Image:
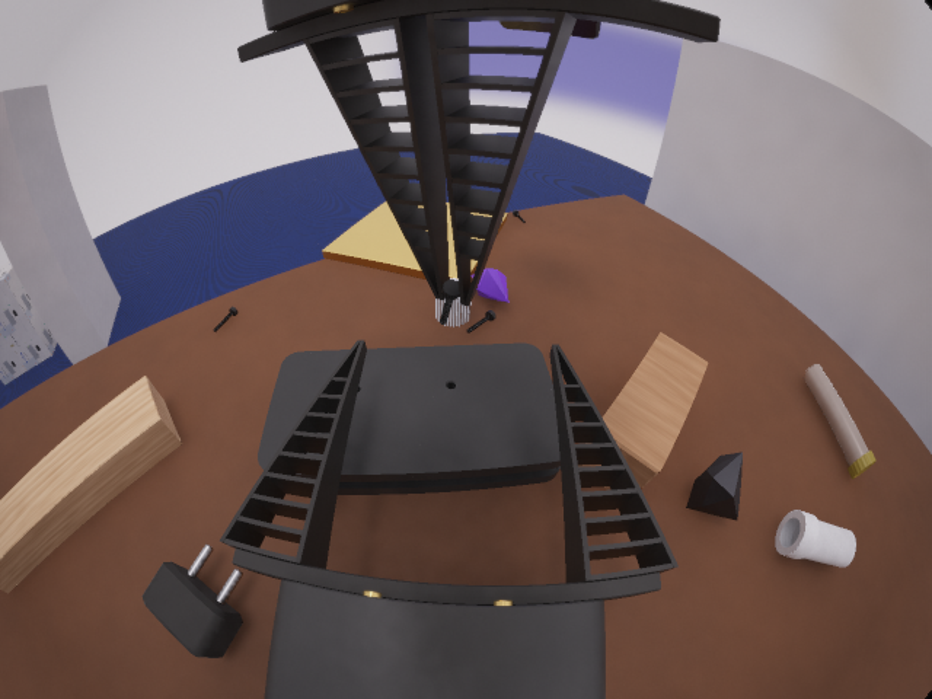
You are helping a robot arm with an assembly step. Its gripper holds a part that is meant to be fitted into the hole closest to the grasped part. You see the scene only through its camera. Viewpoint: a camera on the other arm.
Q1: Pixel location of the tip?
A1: (443, 321)
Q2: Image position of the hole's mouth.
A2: (451, 384)
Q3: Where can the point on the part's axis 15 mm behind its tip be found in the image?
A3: (448, 301)
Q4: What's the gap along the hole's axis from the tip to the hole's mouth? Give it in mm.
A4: 37.7 mm
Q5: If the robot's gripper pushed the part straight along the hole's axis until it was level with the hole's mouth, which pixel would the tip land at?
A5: (441, 381)
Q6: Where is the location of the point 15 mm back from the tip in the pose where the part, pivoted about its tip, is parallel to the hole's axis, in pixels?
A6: (443, 292)
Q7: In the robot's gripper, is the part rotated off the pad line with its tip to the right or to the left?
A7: Left
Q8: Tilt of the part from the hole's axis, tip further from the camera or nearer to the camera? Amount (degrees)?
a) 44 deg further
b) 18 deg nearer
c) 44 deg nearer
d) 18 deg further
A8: d
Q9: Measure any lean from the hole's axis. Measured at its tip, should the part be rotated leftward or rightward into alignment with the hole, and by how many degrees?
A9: Rightward, 8°
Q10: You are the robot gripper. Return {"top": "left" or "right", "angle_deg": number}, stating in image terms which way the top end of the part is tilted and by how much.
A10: {"top": "right", "angle_deg": 8}
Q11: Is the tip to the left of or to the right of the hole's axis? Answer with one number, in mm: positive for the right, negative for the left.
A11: -4.5
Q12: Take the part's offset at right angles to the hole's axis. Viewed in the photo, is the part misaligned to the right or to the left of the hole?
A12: Left
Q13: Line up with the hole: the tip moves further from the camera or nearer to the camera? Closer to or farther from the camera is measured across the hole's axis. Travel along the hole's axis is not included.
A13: Nearer
